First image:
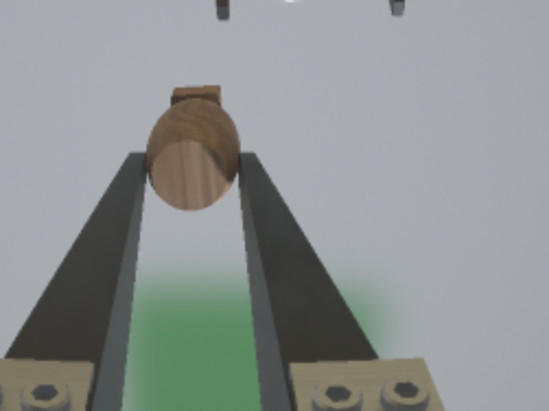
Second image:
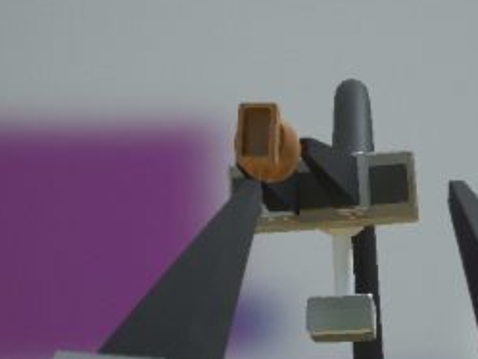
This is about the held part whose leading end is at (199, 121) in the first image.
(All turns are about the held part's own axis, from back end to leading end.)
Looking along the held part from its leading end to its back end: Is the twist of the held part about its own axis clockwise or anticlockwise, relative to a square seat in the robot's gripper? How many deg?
clockwise, 4.8°

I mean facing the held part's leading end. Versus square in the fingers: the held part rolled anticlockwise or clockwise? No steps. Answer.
clockwise
